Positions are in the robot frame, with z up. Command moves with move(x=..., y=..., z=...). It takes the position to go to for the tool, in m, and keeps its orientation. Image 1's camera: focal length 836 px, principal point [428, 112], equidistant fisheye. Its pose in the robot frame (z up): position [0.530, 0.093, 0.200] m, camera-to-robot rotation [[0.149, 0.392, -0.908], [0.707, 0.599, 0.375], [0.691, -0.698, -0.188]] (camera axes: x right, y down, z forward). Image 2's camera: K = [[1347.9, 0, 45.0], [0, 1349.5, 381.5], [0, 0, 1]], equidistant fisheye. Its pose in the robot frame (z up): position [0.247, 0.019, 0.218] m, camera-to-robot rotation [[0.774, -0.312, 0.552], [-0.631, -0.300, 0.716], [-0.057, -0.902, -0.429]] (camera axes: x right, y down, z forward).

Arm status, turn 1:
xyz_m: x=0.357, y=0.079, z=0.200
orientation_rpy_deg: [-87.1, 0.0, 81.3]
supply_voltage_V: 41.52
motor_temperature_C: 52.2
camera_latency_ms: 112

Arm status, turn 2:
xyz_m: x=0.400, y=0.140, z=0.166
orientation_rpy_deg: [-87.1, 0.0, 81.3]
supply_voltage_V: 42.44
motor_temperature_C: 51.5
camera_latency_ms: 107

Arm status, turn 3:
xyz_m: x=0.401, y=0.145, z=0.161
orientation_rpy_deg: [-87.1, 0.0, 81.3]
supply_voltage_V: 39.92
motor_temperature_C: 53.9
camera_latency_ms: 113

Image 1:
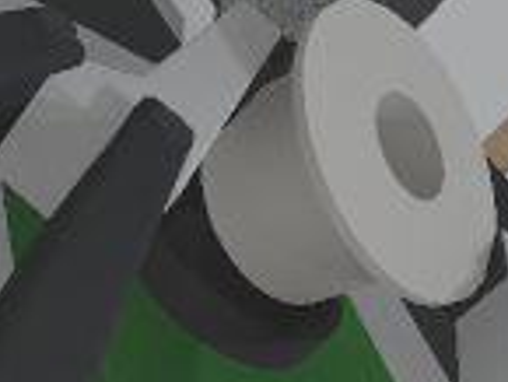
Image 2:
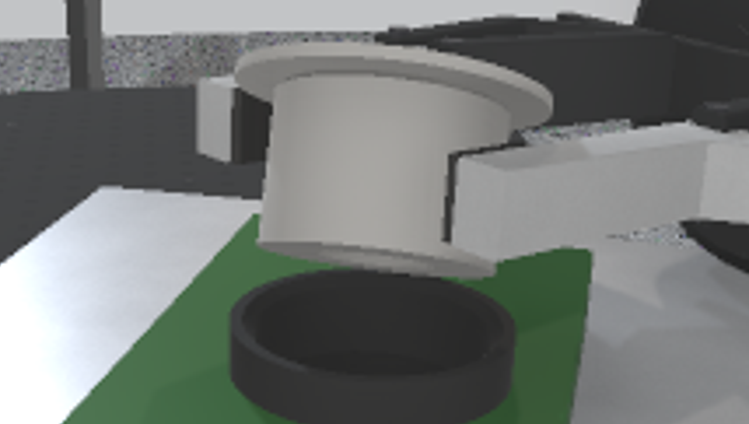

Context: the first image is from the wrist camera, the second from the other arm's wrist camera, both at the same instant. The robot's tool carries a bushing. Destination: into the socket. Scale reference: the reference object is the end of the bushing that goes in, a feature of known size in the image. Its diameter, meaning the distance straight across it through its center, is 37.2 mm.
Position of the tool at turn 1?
x=0.357, y=0.079, z=0.200

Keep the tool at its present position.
move(x=0.401, y=0.145, z=0.161)
